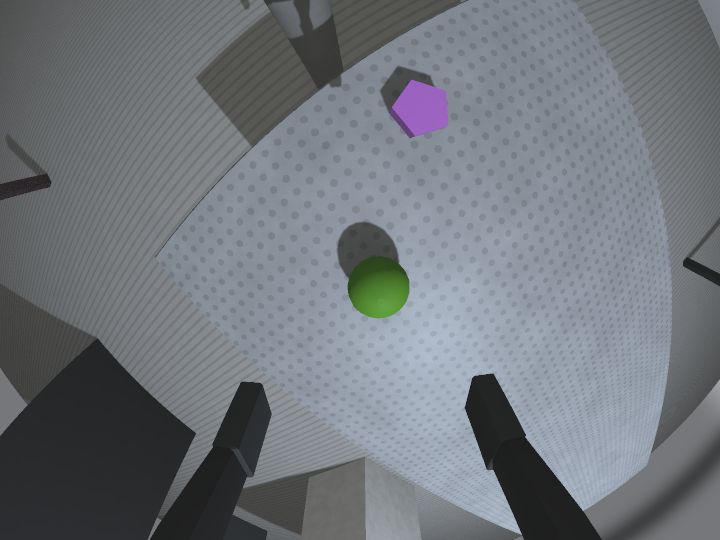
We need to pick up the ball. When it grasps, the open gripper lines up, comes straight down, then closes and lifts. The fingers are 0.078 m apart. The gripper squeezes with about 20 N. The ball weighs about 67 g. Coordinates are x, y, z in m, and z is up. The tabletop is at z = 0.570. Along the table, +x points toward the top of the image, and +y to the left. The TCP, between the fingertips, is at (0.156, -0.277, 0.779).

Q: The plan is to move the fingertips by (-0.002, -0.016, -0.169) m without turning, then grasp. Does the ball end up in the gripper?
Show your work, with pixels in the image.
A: Open fingertips: (338, 261) and (424, 259)
Their height above the table: 0.041 m
Way in: clear.
The fingers overlap it by 0.008 m from their tips.
They only catch its edge, so the first finger pushes it aside.
Answer: No

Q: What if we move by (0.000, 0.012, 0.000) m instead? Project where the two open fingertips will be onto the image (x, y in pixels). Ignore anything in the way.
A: (240, 396) and (439, 395)

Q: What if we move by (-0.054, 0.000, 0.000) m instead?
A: (289, 469) and (443, 465)
